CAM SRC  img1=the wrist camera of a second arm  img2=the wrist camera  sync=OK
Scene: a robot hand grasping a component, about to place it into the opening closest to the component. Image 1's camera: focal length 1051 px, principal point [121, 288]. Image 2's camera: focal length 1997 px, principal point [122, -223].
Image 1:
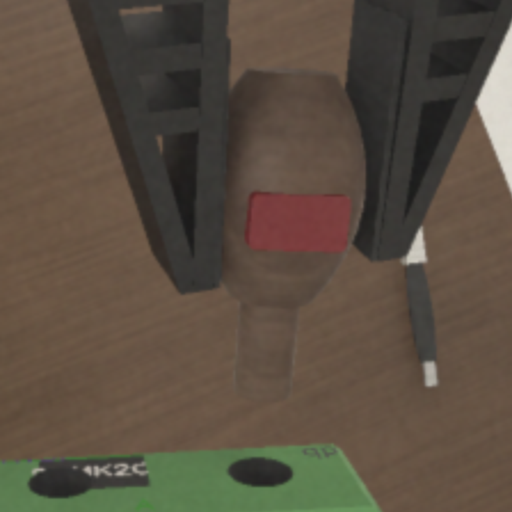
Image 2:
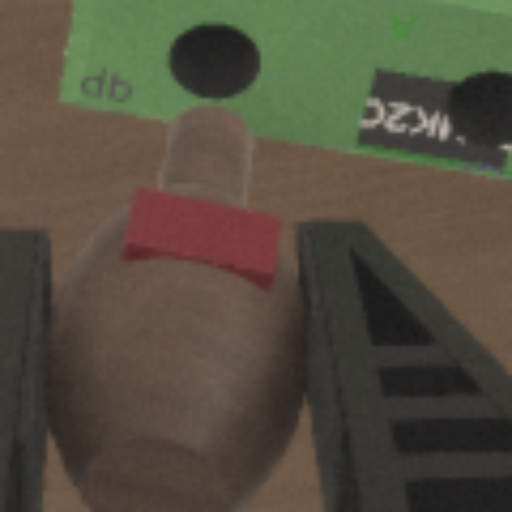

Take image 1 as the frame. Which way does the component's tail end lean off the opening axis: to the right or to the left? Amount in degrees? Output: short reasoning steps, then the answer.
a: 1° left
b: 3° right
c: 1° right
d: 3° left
Tip at [261, 391]
30 mm back along its center line: [283, 148]
If it were straight, that would be at [268, 149]
The difference has a component of 15.9 px to the right
At about 8.77 px/mm, that's 15.9 / 8.77 = 1.8 mm
Its tail end leans asin(1.8 / 30) = 3° that way, so its tip points to the left
So: b

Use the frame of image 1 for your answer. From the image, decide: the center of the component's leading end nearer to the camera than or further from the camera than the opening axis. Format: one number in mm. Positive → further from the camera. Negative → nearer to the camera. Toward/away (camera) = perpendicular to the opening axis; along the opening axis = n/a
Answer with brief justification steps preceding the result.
Image 1: tip at [261, 391], opening at [260, 471]
Image 2: tip at [211, 137], opening at [214, 61]
Let g be the gap along the axis, d the offset away from image 1's camera, and s the offset to the right in image 1
s ≈ -0.1 mm
In image 1 it looks 9.7 mm out along the axis: 0.89 g + 0.45 d = 9.7
In image 2 it looks 6.4 mm out along the axis: 0.58 g + 0.76 d - 0.29 s = 6.4
Solving: g = 10.8 mm, d = 0.1 mm
So: 0.1

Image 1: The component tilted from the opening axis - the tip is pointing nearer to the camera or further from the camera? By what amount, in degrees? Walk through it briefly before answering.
Tip at [261, 391]
30 mm back along its center line: [283, 148]
If it were straight, that would be at [268, 149]
The difference has a component of 1.3 px further from the camera
At about 1.42 px/mm, that's 1.3 / 1.42 = 0.9 mm
Its tail end leans asin(0.9 / 30) = 2° that way, so its tip points nearer to the camera
So: nearer, 2°

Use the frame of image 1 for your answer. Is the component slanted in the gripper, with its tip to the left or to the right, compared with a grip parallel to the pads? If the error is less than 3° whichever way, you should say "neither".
left
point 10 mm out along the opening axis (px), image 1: [262, 398]
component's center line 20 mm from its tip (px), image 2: [185, 300]
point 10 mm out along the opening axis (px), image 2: [211, 130]
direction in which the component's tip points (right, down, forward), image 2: [0.14, -0.46, 0.88]
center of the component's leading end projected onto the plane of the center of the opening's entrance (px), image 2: [214, 63]
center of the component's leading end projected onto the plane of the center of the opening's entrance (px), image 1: [259, 471]
